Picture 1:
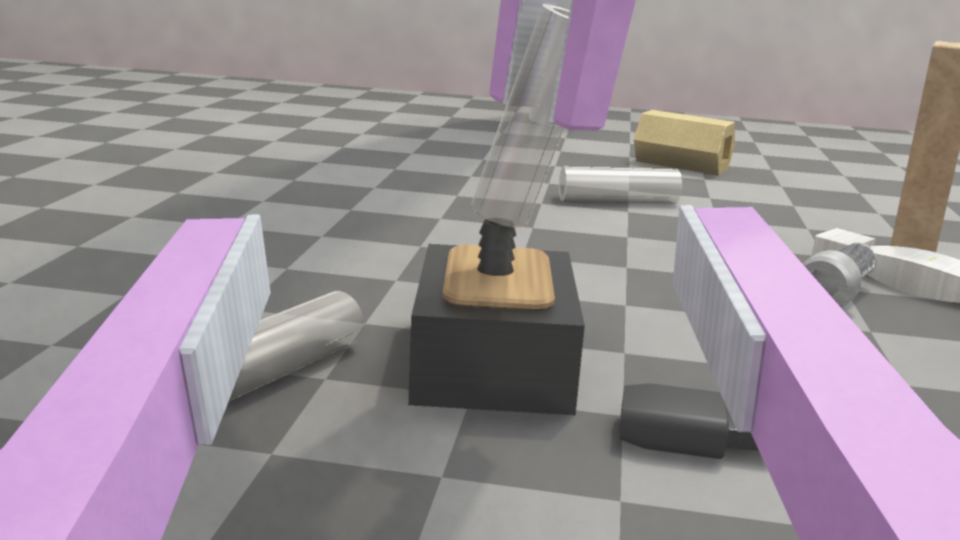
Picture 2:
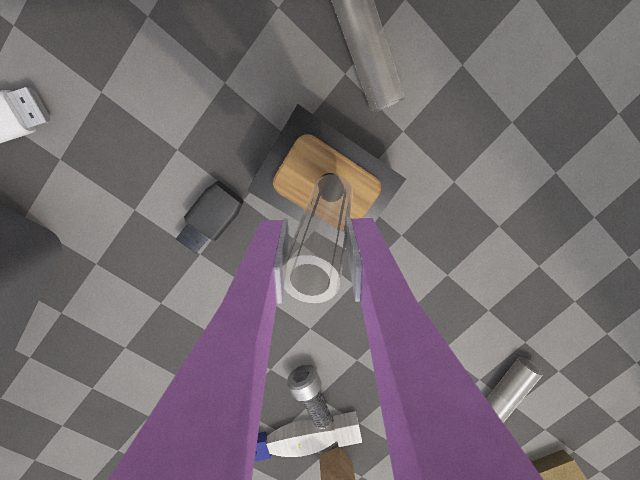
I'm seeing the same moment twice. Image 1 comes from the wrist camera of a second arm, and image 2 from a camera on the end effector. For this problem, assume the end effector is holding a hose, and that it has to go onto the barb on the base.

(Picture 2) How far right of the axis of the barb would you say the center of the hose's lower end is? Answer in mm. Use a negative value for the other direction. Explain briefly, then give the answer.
Leading end at [332, 193], barb at [332, 192]
Gap along the axis ≈ 2.1 mm
Pushed straight on, it lands at [332, 191]
Its miss has a component of 0.5 px left
Scale that way ≈ 2.6 px/mm
Offset = 0.5 / 2.6 = 0.2 mm
Final answer: -0.2
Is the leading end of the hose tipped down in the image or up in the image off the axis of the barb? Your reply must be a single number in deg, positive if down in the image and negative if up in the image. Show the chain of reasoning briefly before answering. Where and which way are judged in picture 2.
Leading end at [332, 193]
50 mm back along its center line: [311, 274]
If it were straight, that would be at [354, 242]
The difference has a component of 34.5 px down in the image
At about 3.66 px/mm, that's 34.5 / 3.66 = 9.4 mm
Its rear end leans asin(9.4 / 50) = 11° that way, so its leading end points up in the image
Final answer: -11
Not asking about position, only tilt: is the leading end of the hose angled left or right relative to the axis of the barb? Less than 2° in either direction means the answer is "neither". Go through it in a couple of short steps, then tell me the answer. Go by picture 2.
Leading end at [332, 193]
50 mm back along its center line: [311, 274]
If it were straight, that would be at [354, 242]
The difference has a component of 41.6 px left
At about 4.0 px/mm, that's 41.6 / 4.0 = 10.4 mm
Its rear end leans asin(10.4 / 50) = 12° that way, so its leading end points right
Final answer: Right
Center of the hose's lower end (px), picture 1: [499, 214]
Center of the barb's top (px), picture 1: [498, 221]
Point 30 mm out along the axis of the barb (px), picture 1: [506, 104]
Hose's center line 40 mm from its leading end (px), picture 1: [554, 65]
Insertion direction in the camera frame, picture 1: [-0.05, 0.94, 0.33]
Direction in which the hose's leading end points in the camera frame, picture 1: [-0.32, 0.86, 0.39]
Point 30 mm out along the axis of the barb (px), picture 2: [342, 215]
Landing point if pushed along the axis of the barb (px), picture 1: [498, 222]
